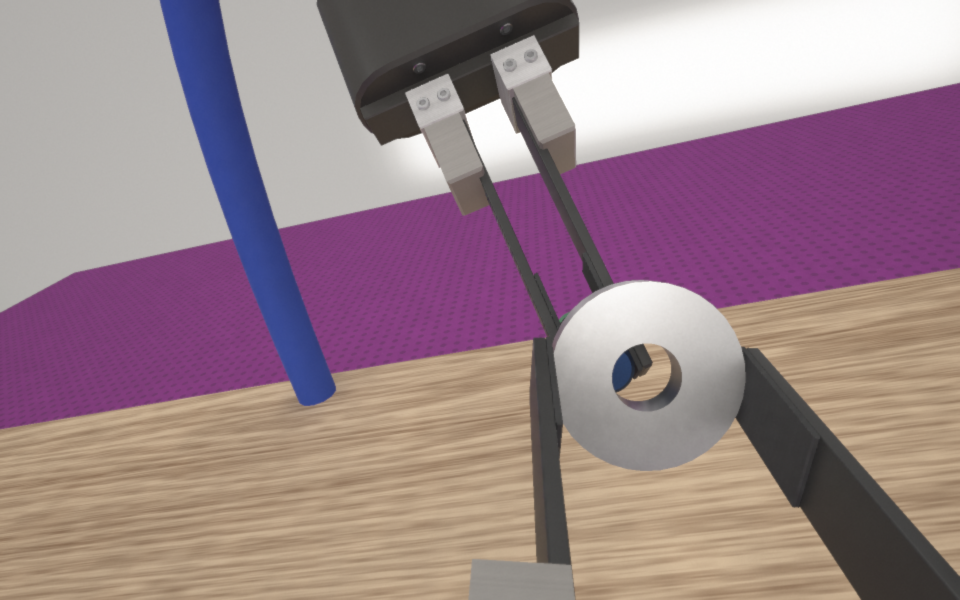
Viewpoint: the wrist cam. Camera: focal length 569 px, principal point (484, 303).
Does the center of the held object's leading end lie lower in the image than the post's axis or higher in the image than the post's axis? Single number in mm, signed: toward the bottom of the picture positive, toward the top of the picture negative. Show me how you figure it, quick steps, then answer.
Leading end at (638, 369), post at (609, 369)
Gap along the axis ≈ 7.6 mm
Pushed straight on, it lands at (632, 364)
Its miss has a component of 5.0 px toward the top of the picture
Scale that way ≈ 3.32 px/mm
Offset = 5.0 / 3.32 = 1.5 mm
So: -1.5
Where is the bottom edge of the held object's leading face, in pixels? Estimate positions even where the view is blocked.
(636, 456)
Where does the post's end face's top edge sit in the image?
(609, 347)
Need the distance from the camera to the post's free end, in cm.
17.5 cm
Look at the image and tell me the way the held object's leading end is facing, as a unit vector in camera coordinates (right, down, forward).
[0.07, -0.08, 0.99]
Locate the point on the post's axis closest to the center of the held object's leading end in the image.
(613, 374)
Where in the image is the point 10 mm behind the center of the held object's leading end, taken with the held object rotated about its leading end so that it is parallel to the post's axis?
(646, 376)
